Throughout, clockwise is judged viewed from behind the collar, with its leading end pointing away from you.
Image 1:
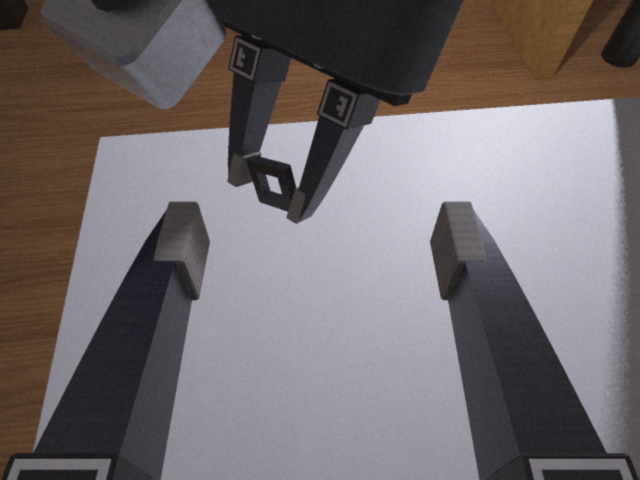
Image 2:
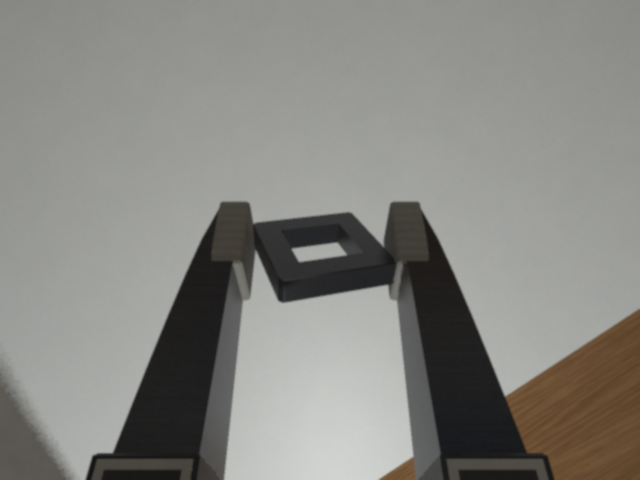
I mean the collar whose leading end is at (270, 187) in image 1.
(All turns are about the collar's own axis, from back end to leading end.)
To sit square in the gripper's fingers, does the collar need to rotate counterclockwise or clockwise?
counterclockwise
